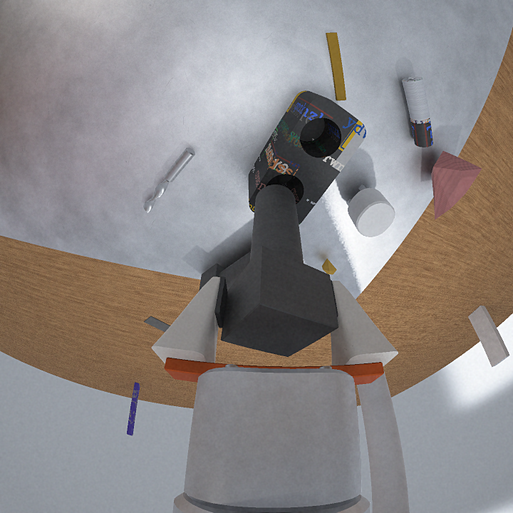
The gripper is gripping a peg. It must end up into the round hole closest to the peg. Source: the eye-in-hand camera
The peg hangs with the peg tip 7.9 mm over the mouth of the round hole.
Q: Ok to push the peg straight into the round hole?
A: No. Swing the peg's back end 5° right, pivoting on its leading end. Move the peg 9 mm right and 2 mm towards the camera. Then push it straight in.
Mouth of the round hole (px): [284, 191]
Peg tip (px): [275, 201]
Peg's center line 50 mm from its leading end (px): [276, 245]
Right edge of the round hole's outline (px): [303, 187]
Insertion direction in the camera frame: [-0.04, -0.68, 0.73]
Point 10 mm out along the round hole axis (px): [286, 198]
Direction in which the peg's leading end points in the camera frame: [0.05, -0.71, 0.70]
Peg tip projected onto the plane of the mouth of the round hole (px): [274, 197]
